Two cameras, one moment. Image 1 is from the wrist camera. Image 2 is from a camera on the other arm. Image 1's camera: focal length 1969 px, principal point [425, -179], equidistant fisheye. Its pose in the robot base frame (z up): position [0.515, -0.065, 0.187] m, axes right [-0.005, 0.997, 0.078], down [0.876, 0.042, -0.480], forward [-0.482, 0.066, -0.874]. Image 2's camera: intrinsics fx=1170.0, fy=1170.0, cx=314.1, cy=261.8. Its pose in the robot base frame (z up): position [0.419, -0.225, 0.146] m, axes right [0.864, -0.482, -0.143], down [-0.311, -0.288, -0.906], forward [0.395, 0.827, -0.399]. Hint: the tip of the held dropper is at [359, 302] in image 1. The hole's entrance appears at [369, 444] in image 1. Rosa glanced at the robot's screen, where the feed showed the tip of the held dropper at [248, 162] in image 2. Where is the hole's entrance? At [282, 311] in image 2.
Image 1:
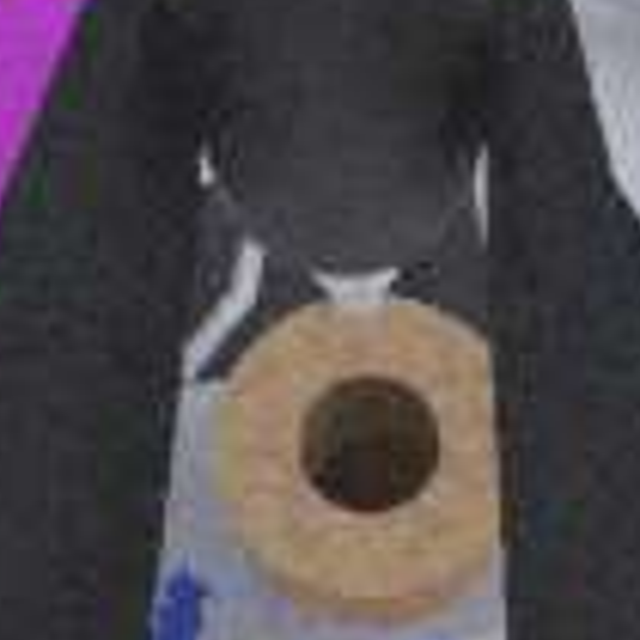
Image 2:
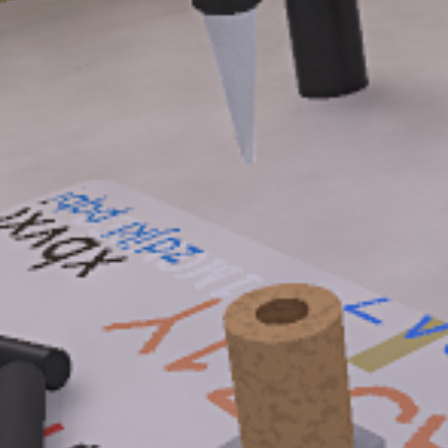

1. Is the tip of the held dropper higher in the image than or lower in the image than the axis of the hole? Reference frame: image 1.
Higher
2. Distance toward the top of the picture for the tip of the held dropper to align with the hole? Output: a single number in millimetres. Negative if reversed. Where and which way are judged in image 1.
-2.7
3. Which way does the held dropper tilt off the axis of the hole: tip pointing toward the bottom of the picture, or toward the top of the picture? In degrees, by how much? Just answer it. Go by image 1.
0 degrees
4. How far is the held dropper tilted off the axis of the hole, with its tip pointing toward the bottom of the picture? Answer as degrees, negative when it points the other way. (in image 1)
0
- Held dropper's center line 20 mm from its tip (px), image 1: [348, 190]
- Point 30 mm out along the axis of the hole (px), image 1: [357, 346]
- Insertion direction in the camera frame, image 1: [-0.01, 0.47, 0.89]
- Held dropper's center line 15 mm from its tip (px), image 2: [237, 71]
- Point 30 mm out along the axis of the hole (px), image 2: [262, 148]
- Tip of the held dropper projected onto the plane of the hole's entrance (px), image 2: [268, 316]
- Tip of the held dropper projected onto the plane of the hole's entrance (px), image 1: [370, 403]
